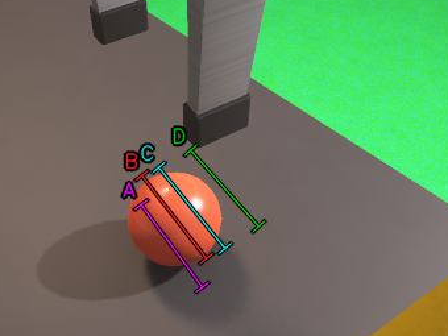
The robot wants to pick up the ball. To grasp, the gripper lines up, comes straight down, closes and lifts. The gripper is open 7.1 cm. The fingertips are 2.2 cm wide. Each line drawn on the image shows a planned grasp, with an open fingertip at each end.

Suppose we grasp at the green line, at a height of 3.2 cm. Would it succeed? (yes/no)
no
